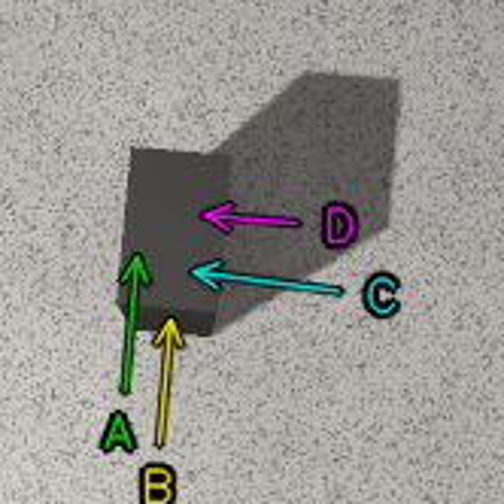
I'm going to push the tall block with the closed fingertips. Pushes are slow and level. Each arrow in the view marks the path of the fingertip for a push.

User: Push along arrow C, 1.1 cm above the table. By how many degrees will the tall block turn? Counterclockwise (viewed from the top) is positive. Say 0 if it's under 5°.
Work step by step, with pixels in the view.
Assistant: The push goes from (339, 291) to (194, 272).
In the view, it goes mostly left.
The center of mass is at (175, 254). Projected to the push's height, it's at (176, 269).
The push's line passes through the center of mass.
Pushing left, through the center of mass, slides it with almost no turn.
Answer: 0
